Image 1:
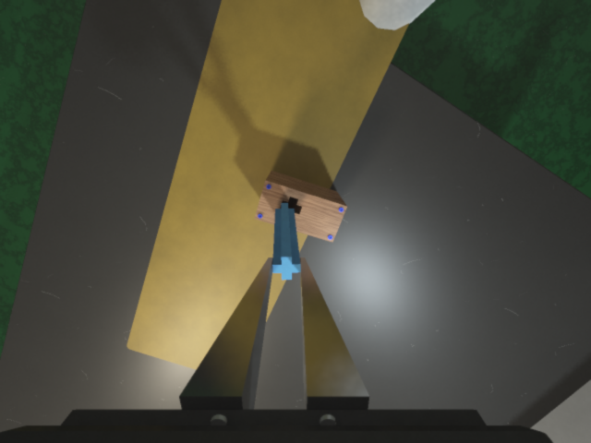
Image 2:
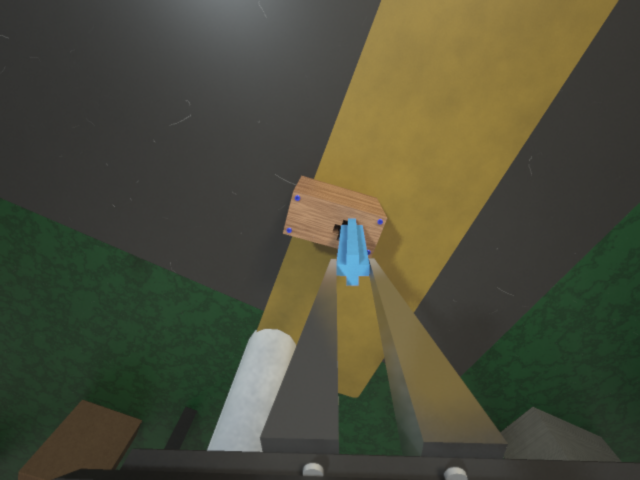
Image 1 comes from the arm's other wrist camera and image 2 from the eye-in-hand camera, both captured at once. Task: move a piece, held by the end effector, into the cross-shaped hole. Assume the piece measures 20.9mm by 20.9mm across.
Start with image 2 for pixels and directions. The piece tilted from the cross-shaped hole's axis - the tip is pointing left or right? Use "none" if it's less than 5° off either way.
none
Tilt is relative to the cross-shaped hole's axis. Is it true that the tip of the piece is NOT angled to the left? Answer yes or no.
yes
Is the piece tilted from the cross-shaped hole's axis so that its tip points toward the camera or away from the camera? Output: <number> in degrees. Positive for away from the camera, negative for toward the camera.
7
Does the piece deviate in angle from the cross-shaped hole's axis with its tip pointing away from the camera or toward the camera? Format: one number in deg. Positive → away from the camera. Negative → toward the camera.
7
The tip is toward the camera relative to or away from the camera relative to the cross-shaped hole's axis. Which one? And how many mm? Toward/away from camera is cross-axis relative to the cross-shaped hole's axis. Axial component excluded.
Toward, 3 mm
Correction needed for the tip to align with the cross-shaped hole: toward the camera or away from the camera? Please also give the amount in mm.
Away, 3 mm
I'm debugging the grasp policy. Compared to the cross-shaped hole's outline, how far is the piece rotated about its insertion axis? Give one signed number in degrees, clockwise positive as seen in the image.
-18°
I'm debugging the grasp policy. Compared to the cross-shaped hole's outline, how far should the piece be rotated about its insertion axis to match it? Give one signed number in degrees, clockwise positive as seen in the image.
18°
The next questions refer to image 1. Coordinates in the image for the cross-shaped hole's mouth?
[291, 207]
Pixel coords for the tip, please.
[284, 211]
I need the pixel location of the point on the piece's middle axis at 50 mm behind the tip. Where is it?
[285, 233]
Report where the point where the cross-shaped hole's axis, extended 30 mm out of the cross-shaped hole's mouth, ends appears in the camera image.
[290, 215]
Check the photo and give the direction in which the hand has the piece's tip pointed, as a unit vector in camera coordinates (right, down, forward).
[-0.05, -0.44, 0.90]
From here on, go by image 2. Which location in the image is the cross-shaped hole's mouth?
[344, 231]
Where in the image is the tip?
[351, 228]
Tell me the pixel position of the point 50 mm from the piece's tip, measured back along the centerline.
[352, 244]
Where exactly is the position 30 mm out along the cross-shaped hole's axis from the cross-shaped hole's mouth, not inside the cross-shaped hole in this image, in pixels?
[345, 243]
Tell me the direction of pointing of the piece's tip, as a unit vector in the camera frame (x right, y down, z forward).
[0.10, -0.29, 0.95]
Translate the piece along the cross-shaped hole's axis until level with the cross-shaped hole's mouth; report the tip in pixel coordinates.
[351, 227]
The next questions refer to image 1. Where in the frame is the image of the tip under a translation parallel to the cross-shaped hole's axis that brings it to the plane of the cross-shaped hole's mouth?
[284, 210]
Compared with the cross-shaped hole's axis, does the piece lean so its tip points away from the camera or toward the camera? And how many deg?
Toward, 7°
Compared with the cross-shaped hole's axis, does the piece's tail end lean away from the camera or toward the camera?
Away
